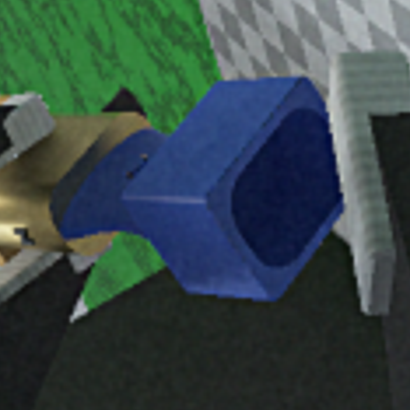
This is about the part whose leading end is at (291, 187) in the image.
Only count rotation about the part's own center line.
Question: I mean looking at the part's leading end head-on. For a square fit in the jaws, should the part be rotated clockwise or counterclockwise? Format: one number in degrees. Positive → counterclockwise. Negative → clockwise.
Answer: -11
